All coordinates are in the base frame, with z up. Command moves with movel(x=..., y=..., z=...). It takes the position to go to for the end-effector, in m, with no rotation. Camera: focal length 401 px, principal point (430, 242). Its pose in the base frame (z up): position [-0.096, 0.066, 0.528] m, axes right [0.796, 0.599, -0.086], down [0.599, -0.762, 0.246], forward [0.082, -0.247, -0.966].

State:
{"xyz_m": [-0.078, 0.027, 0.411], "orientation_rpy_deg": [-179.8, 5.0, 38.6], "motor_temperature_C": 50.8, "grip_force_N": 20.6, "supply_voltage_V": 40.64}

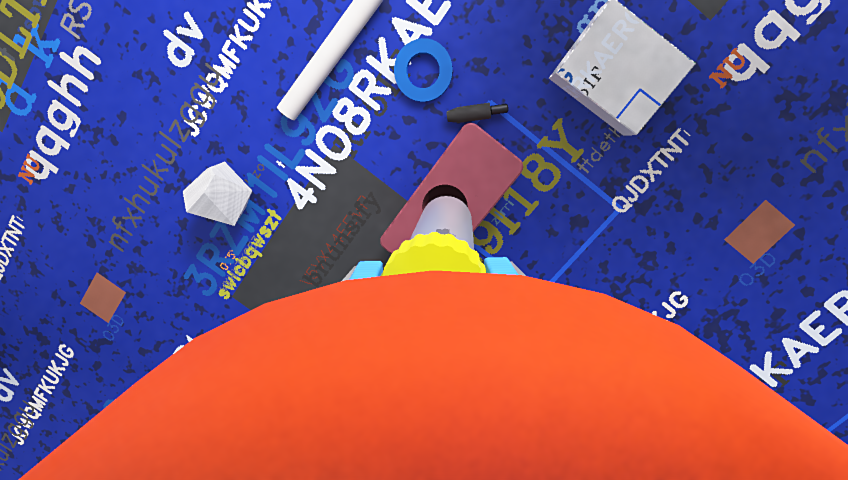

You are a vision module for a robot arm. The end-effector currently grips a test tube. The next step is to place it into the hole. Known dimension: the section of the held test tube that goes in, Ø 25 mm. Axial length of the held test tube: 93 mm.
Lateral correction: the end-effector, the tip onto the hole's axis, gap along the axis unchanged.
movel(x=-0.081, y=0.027, z=0.411)
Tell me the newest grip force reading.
20.6 N
